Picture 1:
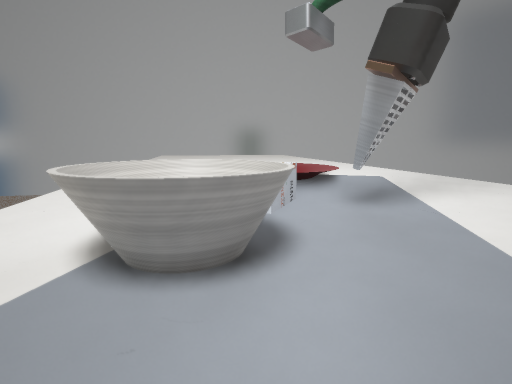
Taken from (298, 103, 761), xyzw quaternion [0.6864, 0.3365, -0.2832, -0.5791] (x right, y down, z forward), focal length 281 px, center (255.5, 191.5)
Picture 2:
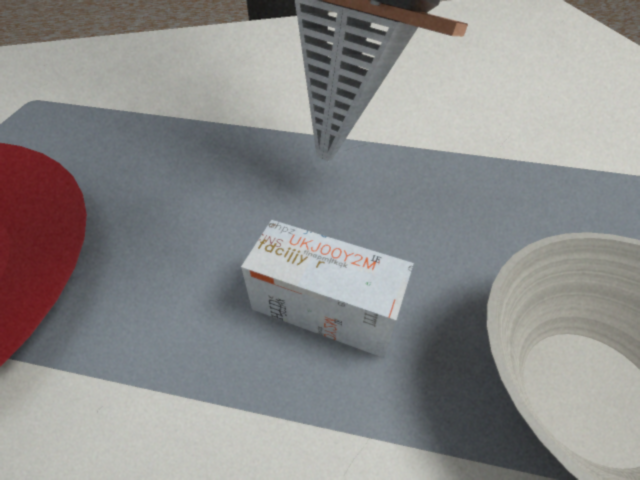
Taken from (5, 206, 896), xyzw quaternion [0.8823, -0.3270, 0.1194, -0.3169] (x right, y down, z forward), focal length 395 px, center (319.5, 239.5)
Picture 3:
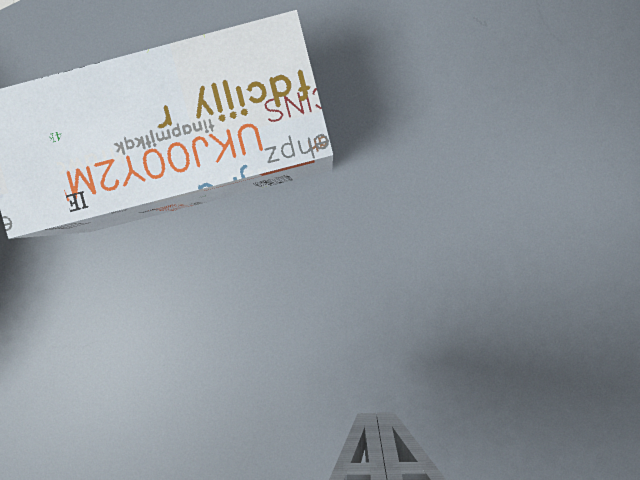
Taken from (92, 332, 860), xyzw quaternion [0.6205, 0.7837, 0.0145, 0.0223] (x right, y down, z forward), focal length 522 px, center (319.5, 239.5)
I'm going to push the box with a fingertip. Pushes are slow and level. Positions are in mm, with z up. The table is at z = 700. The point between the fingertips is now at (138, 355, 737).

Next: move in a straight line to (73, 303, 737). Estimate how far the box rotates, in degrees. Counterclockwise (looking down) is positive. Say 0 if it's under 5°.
23

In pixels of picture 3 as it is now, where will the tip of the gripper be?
(226, 108)

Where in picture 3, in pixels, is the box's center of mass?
(176, 138)

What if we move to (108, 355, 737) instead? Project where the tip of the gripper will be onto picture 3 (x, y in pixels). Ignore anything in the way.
(405, 303)

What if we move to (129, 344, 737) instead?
(338, 375)

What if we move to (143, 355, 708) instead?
(363, 400)

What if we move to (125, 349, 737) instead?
(364, 364)
